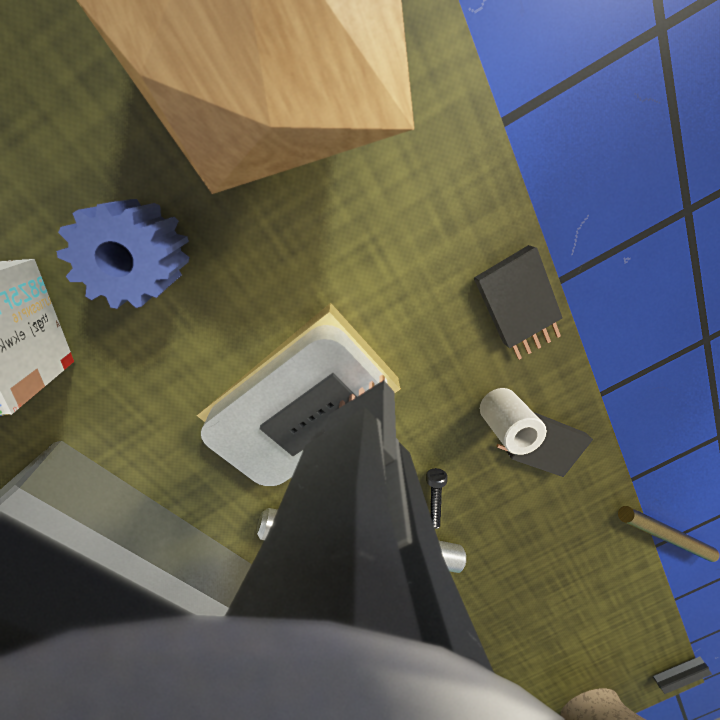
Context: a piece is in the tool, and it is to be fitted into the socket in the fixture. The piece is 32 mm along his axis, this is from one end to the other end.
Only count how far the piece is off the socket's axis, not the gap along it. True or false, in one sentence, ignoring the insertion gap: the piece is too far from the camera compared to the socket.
False, it is not too far from the camera.

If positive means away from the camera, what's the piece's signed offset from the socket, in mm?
-10.7 mm

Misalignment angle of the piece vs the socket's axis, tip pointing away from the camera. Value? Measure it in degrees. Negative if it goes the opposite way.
1

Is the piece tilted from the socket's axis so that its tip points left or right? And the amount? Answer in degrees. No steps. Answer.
Right, 6°

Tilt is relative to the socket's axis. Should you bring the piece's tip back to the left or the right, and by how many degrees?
The left, 6°
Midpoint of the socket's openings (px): (311, 418)
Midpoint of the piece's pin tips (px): (362, 389)
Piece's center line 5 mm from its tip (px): (361, 399)
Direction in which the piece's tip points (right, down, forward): [0.06, -0.46, 0.88]

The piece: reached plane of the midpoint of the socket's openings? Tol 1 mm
Yes
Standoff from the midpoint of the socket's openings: 0.06 cm
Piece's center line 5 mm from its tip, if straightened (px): (362, 399)
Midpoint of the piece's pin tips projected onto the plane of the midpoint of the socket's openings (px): (361, 388)
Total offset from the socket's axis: 1.77 cm
